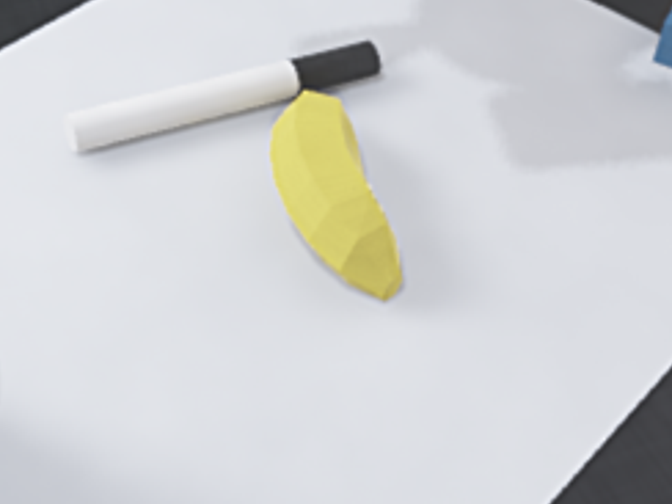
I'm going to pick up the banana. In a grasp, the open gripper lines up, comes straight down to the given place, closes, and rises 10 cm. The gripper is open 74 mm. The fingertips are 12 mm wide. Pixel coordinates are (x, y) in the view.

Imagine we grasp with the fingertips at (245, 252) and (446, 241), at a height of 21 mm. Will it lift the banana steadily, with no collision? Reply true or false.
false
